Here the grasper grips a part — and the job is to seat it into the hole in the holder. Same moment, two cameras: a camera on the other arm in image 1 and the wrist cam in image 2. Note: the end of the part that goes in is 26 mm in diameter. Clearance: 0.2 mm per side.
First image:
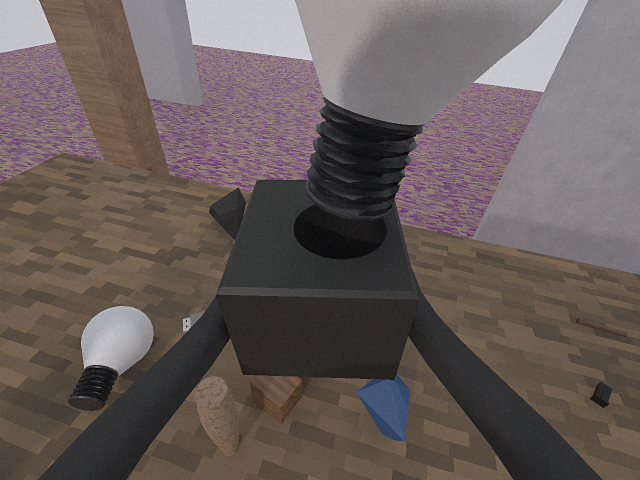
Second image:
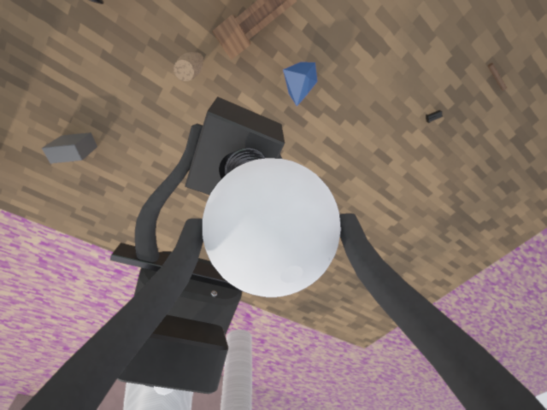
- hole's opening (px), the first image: (339, 226)
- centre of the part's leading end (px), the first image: (347, 198)
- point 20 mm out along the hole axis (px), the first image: (342, 162)
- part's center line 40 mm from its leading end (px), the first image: (395, 38)
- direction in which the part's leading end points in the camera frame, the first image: [-0.21, 0.79, 0.58]
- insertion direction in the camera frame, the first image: [0.01, 0.75, 0.66]
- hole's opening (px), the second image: (240, 171)
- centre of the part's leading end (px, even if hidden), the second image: (246, 167)
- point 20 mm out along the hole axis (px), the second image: (237, 187)
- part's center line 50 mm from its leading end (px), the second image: (266, 214)
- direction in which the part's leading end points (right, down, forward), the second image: [-0.25, -0.52, 0.81]
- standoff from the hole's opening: 5.5 mm
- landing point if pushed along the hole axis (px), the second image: (247, 163)
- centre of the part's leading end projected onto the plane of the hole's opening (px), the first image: (346, 213)
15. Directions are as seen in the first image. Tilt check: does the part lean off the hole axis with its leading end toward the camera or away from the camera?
toward
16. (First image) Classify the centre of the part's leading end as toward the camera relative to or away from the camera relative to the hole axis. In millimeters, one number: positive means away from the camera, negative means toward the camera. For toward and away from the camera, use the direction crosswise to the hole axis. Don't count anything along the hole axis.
6.5
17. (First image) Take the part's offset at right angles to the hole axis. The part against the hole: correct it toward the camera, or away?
toward the camera
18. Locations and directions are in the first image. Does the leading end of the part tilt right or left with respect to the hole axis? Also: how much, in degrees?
left, 12 degrees
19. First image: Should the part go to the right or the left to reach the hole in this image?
The left
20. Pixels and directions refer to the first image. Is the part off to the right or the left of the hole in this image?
The right
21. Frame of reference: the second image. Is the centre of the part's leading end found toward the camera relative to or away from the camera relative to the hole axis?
toward
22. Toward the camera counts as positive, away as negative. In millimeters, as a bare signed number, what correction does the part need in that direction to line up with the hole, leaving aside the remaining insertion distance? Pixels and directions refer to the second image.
-5.8
